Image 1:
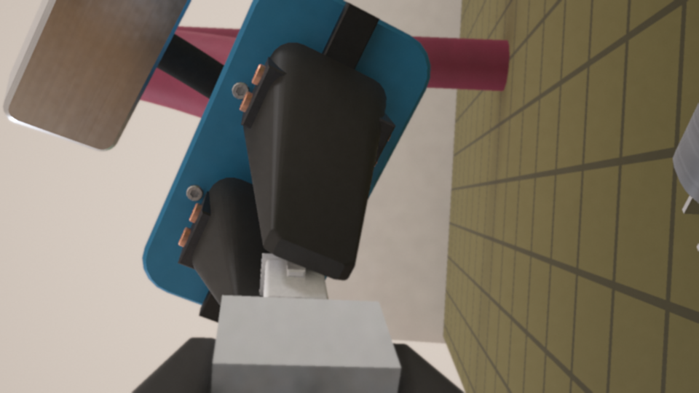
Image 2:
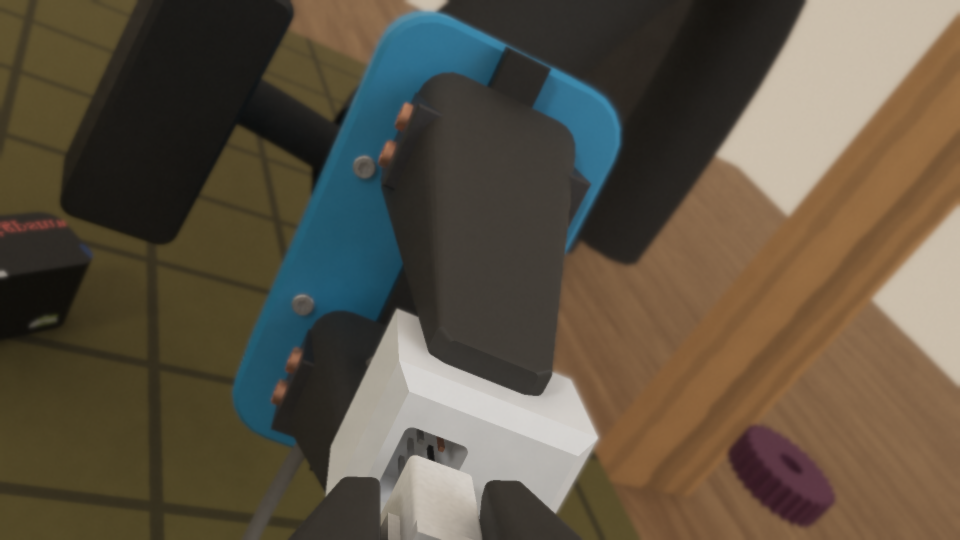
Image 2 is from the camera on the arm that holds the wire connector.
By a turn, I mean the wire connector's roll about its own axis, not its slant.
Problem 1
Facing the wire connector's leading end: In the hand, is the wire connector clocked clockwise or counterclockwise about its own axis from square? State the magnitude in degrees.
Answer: 20° counterclockwise
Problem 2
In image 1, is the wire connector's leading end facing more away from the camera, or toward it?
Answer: toward
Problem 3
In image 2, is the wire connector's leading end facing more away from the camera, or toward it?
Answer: away
